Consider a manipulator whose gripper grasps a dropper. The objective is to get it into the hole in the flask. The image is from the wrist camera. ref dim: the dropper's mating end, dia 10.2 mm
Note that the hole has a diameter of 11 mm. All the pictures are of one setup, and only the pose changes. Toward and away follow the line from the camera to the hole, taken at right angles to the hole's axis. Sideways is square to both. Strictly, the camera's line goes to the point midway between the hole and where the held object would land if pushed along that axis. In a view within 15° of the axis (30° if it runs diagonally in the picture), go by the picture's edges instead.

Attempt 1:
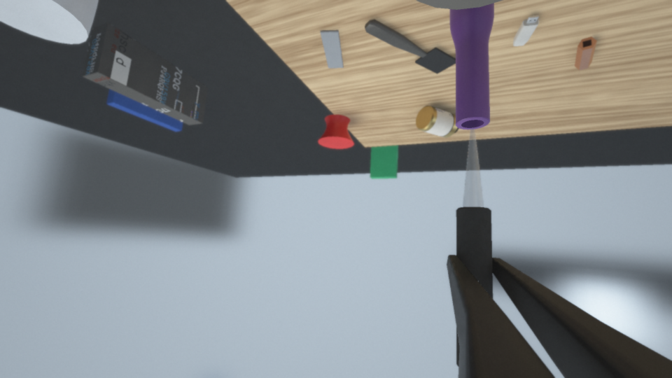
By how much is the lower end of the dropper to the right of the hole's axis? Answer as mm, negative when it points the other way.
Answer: 0
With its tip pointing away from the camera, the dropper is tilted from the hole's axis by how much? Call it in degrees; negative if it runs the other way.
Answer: 0
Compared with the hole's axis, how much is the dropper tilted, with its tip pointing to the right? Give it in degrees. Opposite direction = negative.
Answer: 0
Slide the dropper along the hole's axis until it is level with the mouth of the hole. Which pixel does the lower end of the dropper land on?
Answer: (472, 124)

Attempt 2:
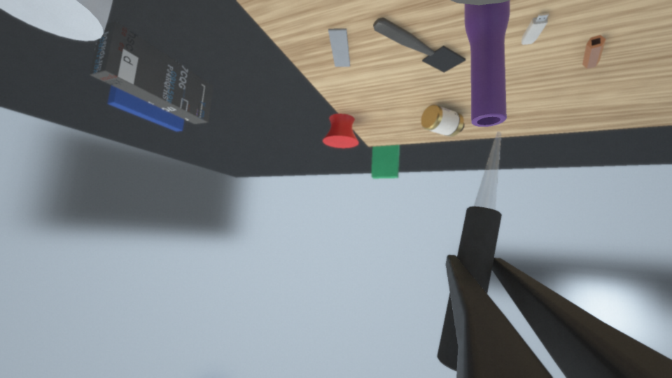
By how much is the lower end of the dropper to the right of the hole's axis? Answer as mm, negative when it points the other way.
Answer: 5
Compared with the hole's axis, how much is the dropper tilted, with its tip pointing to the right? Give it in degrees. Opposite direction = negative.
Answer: 10
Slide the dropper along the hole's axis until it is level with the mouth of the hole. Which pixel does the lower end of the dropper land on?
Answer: (498, 121)

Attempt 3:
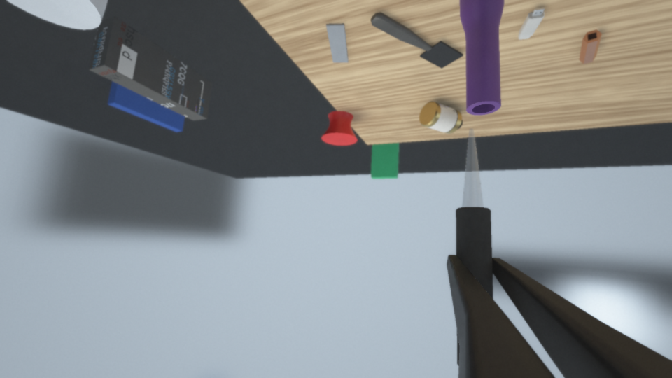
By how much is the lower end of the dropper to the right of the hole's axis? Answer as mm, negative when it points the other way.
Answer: -6
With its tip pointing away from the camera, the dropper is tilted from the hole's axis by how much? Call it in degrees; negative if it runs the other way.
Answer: -1
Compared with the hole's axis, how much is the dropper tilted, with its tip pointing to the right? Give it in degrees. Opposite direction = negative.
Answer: 0
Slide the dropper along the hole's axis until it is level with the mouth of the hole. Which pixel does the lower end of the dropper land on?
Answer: (471, 108)

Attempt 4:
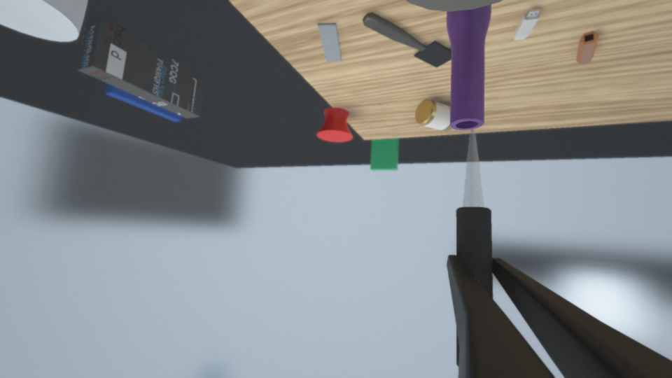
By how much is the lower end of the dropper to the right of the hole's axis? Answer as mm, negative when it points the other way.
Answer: 3
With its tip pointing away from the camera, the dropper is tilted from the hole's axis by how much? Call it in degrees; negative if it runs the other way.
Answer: 2
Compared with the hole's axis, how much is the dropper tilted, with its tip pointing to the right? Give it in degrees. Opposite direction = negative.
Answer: -1
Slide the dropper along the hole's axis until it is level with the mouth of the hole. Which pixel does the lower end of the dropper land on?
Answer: (472, 125)

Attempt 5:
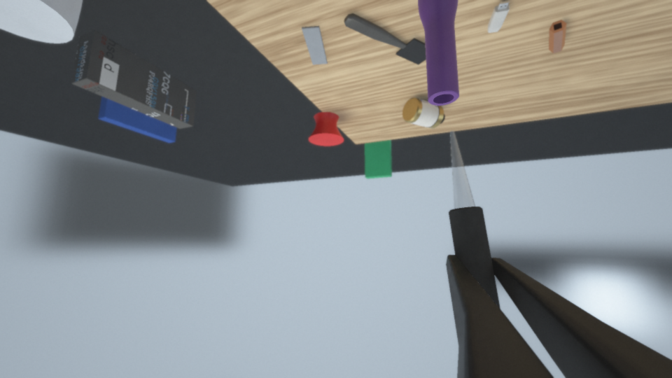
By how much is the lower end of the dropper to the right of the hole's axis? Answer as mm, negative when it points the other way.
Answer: 3
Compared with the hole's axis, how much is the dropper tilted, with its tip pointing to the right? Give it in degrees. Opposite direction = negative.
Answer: -5
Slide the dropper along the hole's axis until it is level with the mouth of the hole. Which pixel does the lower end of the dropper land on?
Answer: (449, 96)

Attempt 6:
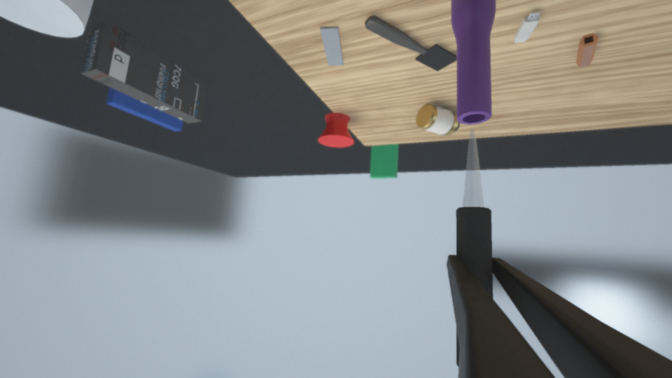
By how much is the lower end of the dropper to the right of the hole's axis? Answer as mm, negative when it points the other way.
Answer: -1
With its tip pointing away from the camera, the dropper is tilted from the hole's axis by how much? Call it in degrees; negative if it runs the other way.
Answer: 0
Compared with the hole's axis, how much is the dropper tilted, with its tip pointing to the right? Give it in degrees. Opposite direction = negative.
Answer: 0
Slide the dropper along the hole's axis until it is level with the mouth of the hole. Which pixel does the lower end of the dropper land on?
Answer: (472, 120)

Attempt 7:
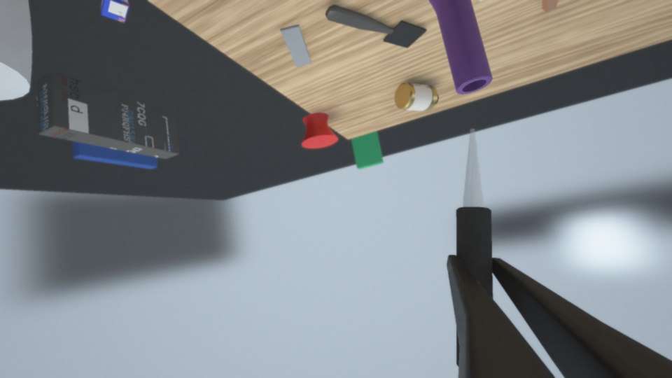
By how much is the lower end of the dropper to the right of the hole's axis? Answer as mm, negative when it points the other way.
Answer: -6
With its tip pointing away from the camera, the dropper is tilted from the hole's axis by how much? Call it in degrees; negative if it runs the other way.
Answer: 8
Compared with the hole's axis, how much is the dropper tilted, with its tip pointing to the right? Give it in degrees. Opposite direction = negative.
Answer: 12
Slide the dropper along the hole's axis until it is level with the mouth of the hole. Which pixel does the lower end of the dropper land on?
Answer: (464, 98)
